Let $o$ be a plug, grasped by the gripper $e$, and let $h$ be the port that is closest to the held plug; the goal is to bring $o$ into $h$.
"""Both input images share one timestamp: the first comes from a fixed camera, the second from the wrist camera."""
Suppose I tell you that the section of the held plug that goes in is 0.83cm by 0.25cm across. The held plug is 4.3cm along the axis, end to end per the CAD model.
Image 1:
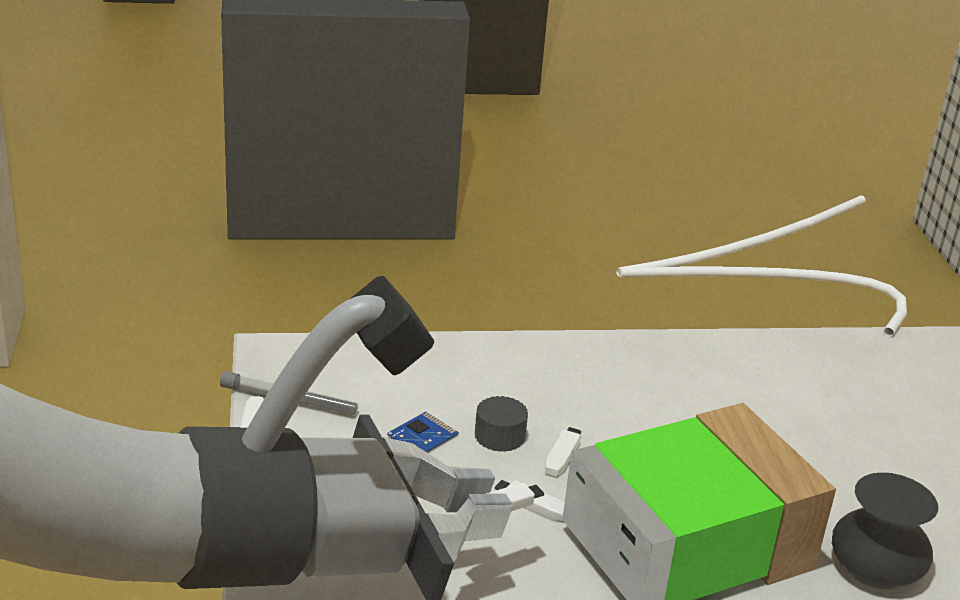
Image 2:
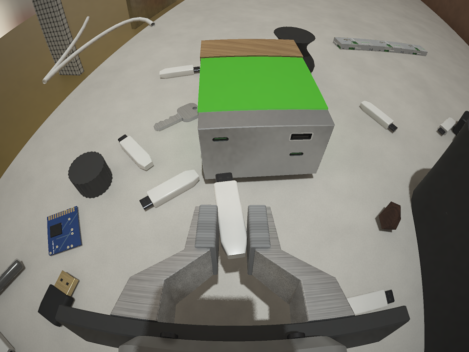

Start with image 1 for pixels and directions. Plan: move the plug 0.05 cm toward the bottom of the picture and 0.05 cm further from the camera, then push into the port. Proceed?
Not yet. That move goes the wrong way. Tilt the plug's rear end 4.9° further from the camera, pivoting on its tip. Shift the plug 0.05 cm toward the top of the picture and 0.05 cm further from the camera. Then guide it straight in.
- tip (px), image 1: (540, 490)
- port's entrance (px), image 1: (580, 477)
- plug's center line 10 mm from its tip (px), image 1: (523, 495)
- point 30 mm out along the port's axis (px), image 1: (528, 492)
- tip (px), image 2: (223, 174)
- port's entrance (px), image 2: (220, 139)
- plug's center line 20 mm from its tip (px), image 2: (228, 208)
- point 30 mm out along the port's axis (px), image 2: (222, 184)
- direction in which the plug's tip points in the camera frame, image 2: [-0.15, -0.77, 0.63]
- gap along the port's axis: 2.38 cm
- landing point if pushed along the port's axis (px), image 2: (221, 139)
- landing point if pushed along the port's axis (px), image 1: (581, 478)
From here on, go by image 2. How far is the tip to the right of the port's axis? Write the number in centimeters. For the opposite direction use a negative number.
0.07
